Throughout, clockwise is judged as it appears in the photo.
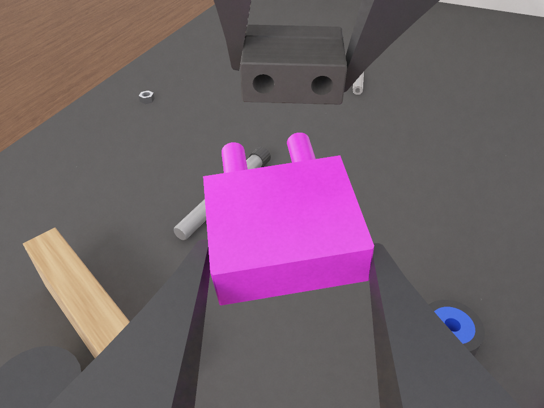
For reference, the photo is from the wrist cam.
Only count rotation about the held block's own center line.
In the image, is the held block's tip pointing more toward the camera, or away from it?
away
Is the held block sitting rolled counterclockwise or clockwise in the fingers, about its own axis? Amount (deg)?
counterclockwise, 3°
